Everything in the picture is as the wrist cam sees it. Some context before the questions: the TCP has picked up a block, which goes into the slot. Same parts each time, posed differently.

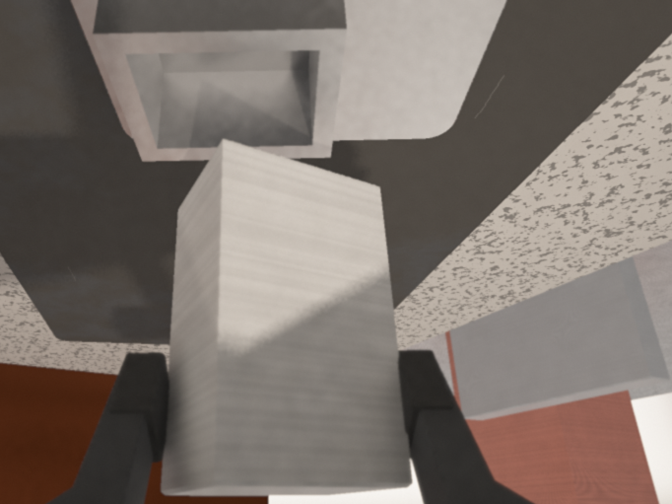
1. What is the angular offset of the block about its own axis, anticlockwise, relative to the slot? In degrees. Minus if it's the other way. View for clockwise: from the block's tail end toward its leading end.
-28
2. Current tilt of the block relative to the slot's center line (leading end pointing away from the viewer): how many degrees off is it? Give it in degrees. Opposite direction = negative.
0
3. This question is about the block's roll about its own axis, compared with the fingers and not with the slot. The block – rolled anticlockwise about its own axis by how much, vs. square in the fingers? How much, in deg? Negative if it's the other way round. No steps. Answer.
-26
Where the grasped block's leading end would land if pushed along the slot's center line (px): (275, 136)
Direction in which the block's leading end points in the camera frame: [-0.02, -0.92, 0.39]
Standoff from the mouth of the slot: 1.75 cm

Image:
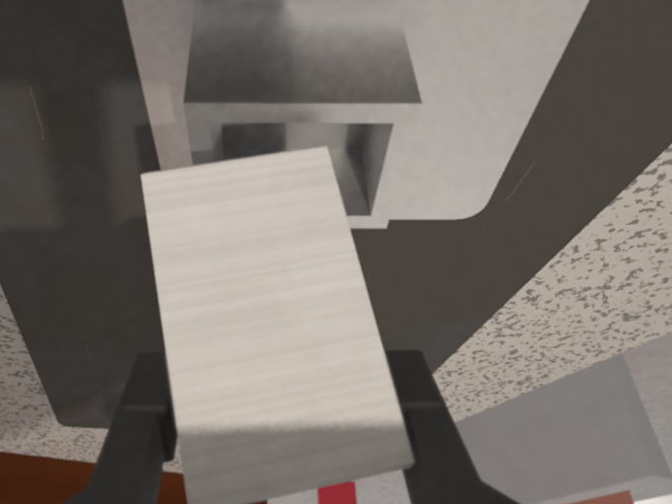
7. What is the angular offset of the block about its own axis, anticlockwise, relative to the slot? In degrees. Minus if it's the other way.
0
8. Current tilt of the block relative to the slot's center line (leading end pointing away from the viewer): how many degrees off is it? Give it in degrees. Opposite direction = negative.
-14
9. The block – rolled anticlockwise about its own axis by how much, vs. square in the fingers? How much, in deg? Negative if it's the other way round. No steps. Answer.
-1
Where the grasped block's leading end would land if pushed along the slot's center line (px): (237, 171)
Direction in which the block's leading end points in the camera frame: [-0.20, -0.93, 0.32]
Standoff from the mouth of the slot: 0.68 cm

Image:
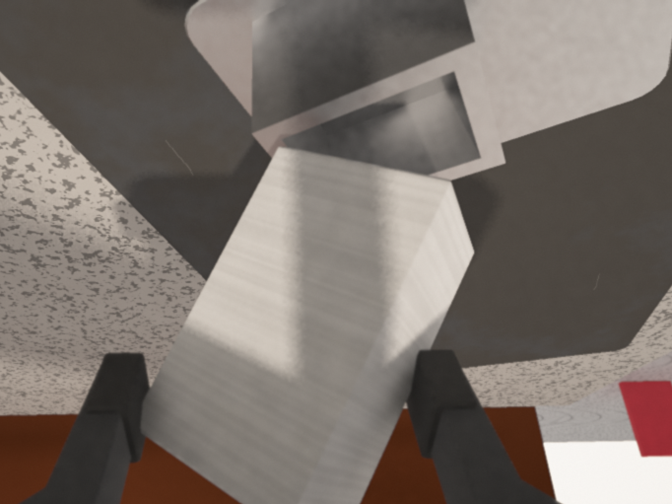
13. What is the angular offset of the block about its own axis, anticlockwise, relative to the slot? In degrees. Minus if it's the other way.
-3
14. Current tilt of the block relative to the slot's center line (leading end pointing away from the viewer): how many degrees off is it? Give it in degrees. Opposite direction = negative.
-9
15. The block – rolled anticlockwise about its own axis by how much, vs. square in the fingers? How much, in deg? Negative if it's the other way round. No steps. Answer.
31
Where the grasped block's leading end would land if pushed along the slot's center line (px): (371, 133)
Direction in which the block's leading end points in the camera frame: [0.45, -0.88, 0.15]
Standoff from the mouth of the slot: 1.80 cm

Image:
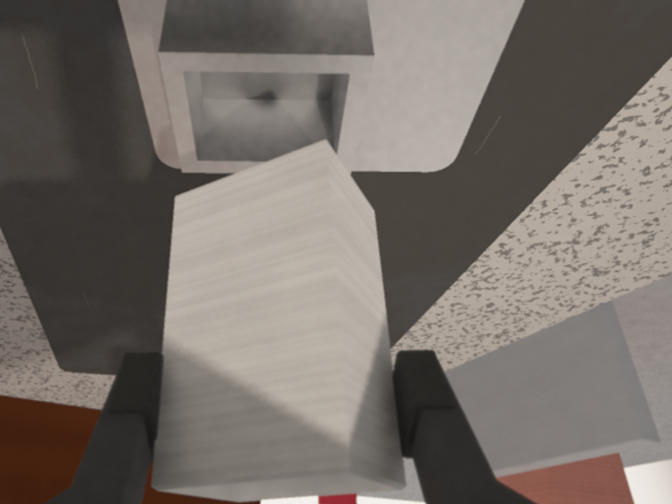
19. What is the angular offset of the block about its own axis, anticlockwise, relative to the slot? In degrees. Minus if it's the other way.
30
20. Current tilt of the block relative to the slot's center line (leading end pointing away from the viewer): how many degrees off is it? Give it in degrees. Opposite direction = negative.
-3
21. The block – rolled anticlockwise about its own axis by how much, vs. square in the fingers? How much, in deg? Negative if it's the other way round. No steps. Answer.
30
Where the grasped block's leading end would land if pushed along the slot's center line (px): (277, 123)
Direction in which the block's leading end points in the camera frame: [-0.02, -0.90, 0.44]
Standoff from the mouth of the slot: 2.59 cm

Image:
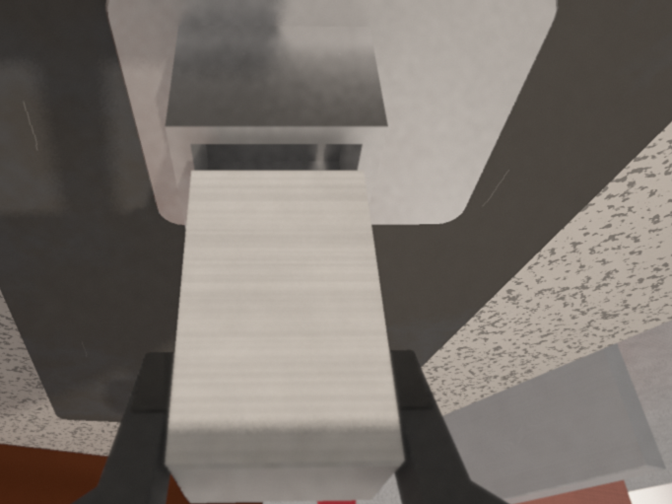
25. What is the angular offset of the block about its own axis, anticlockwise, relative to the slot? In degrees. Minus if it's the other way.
0
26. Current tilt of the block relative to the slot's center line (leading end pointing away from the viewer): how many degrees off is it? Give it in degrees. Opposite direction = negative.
0
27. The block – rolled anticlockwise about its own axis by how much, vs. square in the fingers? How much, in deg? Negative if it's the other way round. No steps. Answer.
0
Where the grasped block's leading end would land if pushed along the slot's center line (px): (276, 188)
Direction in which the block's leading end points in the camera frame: [-0.02, -0.85, 0.52]
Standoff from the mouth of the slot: 0.72 cm

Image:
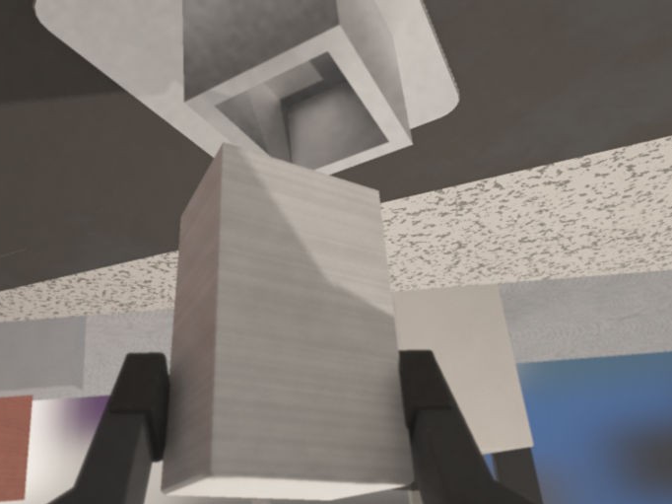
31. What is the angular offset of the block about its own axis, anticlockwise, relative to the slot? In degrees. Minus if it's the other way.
33
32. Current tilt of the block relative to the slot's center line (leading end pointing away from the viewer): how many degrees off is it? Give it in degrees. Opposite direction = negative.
7
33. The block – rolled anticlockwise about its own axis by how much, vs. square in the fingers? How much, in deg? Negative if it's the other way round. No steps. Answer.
-25
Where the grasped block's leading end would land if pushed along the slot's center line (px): (270, 124)
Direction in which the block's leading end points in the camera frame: [-0.02, -0.90, 0.44]
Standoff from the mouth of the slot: 2.22 cm

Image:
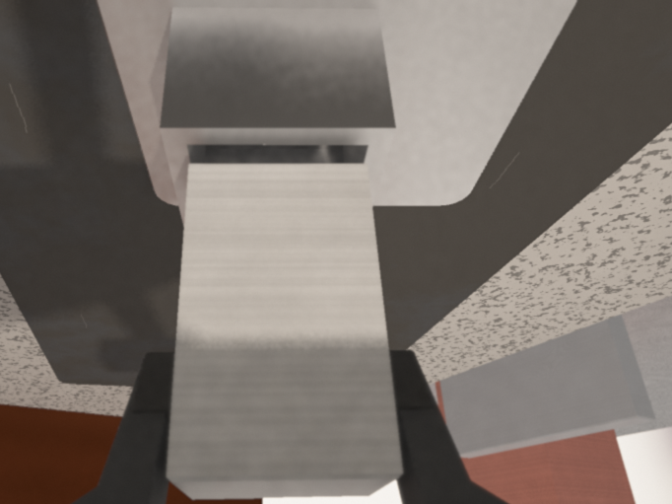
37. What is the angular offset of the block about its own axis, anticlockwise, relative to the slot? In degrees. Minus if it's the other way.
0
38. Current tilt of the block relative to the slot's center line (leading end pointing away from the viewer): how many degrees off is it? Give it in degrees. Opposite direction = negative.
0
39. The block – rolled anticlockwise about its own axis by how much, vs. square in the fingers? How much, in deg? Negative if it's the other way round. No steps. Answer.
0
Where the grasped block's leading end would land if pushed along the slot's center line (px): (276, 187)
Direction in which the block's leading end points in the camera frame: [-0.02, -0.90, 0.44]
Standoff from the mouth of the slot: 0.40 cm

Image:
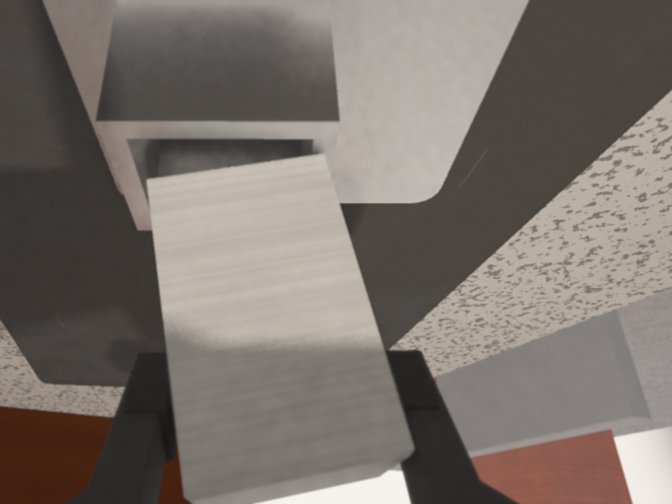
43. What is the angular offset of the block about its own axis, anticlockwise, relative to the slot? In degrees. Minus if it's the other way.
0
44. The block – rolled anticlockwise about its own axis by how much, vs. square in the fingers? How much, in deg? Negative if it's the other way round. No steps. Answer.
0
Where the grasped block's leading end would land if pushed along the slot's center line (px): (239, 190)
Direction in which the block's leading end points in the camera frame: [-0.20, -0.88, 0.43]
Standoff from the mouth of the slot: 0.38 cm
